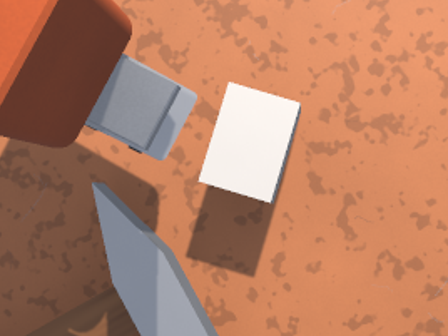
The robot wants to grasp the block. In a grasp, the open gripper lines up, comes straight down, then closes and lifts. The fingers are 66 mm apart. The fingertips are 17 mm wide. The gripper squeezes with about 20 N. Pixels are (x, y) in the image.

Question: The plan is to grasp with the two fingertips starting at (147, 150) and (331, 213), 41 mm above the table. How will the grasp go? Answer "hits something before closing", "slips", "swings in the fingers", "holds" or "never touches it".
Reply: never touches it
